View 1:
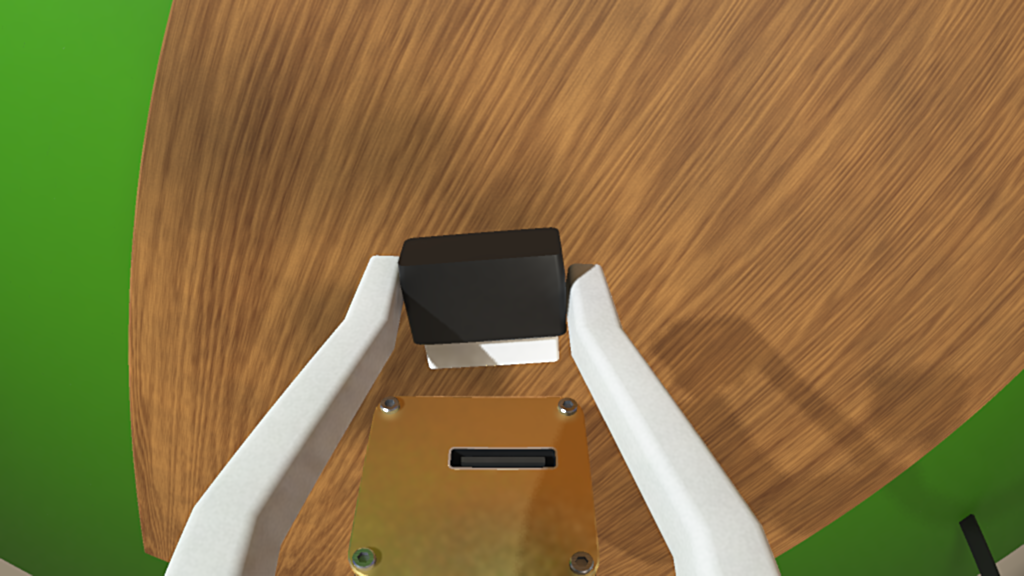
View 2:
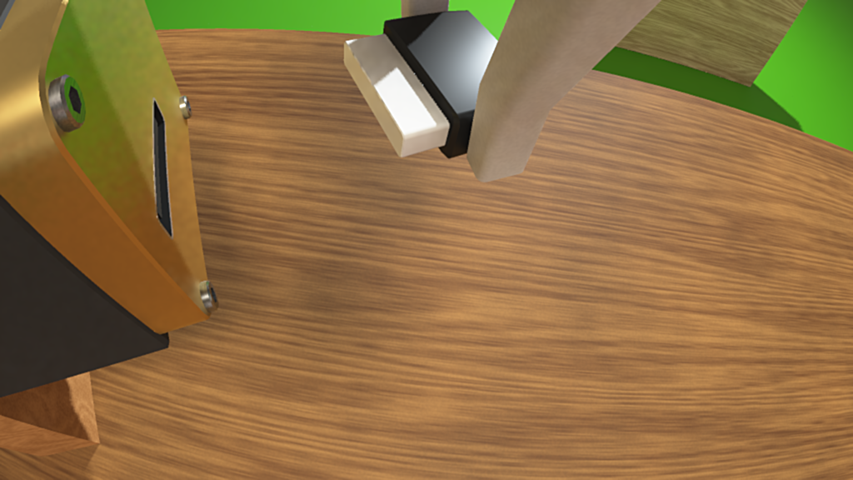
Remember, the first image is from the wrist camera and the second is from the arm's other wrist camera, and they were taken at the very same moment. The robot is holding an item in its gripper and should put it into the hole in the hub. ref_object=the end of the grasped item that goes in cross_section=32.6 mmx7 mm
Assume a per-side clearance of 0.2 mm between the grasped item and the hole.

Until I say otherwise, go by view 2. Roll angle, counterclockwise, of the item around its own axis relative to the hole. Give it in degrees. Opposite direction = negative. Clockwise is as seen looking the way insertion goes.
0
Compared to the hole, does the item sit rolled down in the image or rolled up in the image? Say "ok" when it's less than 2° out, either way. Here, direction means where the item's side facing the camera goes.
ok
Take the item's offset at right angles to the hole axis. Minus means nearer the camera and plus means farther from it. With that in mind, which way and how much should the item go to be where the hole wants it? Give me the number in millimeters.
-2 mm
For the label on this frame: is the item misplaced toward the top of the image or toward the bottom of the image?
Top
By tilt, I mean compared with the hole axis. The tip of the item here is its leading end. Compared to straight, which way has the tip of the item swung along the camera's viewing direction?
Toward the camera
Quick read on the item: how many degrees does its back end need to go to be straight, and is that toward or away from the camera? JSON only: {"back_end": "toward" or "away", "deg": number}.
{"back_end": "toward", "deg": 6}
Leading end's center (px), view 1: [493, 356]
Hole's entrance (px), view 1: [503, 458]
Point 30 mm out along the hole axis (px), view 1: [502, 396]
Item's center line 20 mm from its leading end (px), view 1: [485, 292]
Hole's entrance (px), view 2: [160, 162]
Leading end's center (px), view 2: [369, 94]
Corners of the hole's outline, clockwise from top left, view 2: [153, 97], [164, 120], [172, 239], [157, 218]
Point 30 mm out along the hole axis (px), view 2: [299, 119]
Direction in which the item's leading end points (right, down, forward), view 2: [-0.88, 0.32, -0.34]
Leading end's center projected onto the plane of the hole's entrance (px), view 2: [160, 155]
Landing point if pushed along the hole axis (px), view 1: [496, 458]
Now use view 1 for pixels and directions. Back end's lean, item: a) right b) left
b
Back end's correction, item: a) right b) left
a
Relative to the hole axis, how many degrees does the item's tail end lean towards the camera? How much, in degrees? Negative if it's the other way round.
-4
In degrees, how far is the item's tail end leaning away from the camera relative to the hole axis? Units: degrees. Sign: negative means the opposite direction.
4
